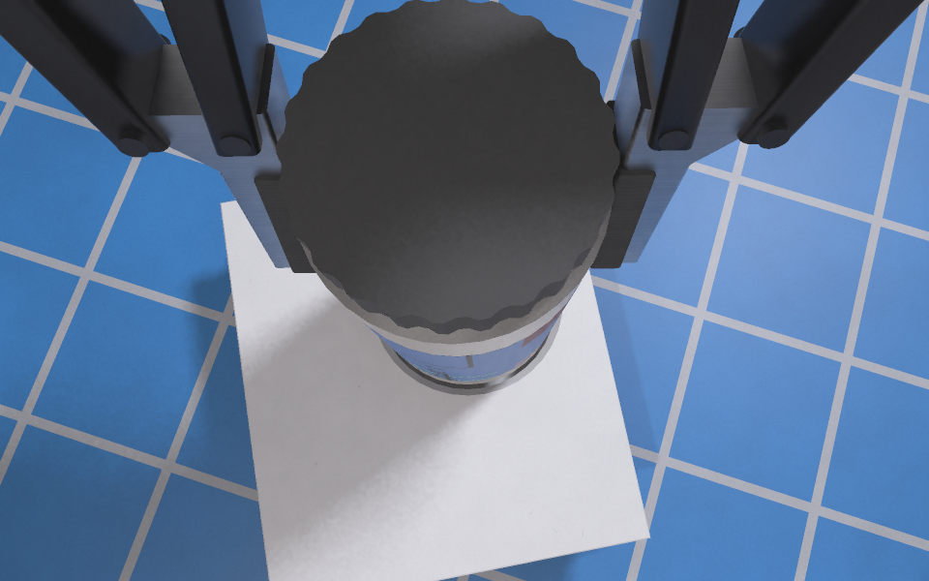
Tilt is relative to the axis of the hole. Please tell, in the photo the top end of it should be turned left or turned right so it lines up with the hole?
right

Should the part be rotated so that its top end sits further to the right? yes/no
yes

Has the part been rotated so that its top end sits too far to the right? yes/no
no
